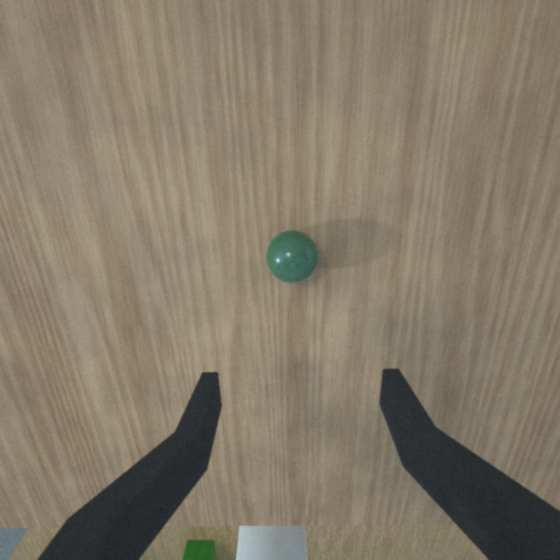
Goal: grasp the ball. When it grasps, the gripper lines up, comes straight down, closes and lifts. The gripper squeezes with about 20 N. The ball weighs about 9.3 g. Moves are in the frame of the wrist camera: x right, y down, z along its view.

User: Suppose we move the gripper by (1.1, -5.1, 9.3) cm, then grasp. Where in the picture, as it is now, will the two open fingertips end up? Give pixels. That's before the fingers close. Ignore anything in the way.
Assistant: (263, 261) and (353, 259)

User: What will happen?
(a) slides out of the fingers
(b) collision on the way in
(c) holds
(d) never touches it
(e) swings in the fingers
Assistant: c
